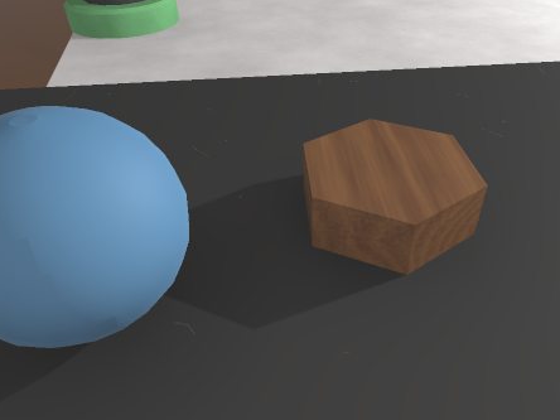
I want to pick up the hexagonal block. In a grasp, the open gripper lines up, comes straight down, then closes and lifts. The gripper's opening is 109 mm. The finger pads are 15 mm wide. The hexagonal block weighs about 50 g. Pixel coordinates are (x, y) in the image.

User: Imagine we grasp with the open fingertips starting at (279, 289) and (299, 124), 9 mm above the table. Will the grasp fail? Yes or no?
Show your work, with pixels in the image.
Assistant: Way in: clear.
The fingers overlap it by 14 mm from their tips.
They only catch its edge, so the first finger pushes it aside.
Answer: Yes
